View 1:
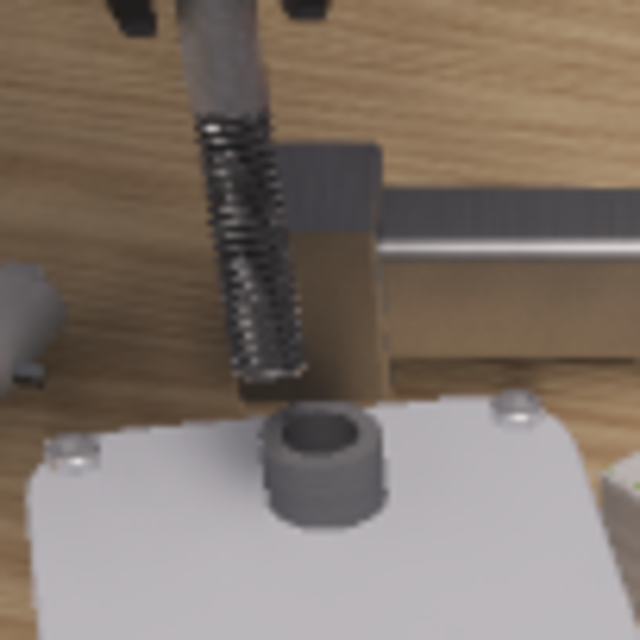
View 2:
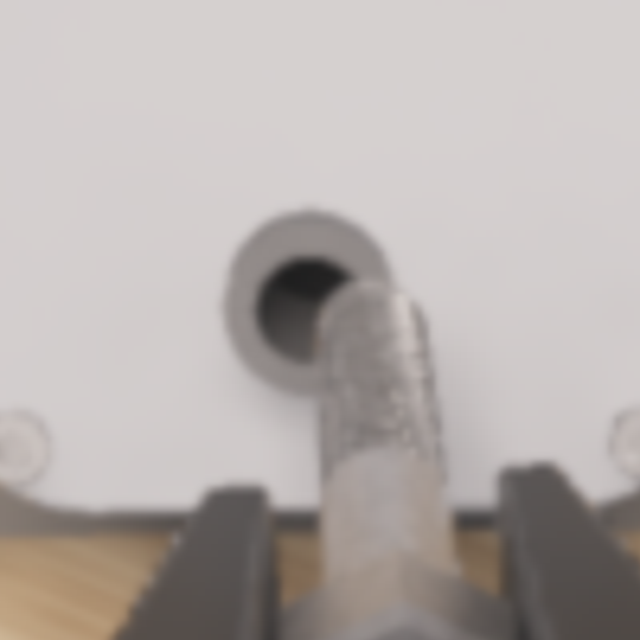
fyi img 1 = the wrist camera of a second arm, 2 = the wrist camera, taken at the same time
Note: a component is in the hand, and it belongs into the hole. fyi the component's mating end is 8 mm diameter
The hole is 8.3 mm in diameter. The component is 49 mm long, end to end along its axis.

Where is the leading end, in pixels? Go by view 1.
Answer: (269, 369)
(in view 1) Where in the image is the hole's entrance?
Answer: (320, 433)
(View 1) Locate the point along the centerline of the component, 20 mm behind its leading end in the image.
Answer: (239, 167)
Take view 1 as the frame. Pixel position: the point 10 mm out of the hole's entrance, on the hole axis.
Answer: (310, 348)
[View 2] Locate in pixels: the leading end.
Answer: (372, 330)
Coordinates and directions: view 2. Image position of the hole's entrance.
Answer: (310, 310)
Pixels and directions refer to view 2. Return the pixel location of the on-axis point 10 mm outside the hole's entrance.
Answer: (309, 334)
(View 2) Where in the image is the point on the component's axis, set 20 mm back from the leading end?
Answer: (381, 462)
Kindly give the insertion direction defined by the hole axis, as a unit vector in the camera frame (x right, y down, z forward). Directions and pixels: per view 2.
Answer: [-0.08, -0.25, 0.96]
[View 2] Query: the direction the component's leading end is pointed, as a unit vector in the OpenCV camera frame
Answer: [-0.08, -0.49, 0.87]
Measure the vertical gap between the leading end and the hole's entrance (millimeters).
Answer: 7.9
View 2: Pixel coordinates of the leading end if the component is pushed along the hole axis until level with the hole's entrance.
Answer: (369, 311)
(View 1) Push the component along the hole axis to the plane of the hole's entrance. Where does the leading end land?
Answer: (278, 437)
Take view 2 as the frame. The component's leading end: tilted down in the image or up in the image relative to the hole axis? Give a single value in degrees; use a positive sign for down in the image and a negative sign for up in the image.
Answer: -15
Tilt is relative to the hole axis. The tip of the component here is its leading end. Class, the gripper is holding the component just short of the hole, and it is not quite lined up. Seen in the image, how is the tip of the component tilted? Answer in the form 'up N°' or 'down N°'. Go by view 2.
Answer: up 15°
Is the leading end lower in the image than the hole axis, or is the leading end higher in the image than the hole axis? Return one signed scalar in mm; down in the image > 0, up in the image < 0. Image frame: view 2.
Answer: 0.1
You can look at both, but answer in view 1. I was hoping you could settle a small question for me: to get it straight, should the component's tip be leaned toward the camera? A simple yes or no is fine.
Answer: No
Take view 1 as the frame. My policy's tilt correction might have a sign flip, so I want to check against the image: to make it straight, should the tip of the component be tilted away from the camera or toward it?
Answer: The tip should be tilted away from the camera.
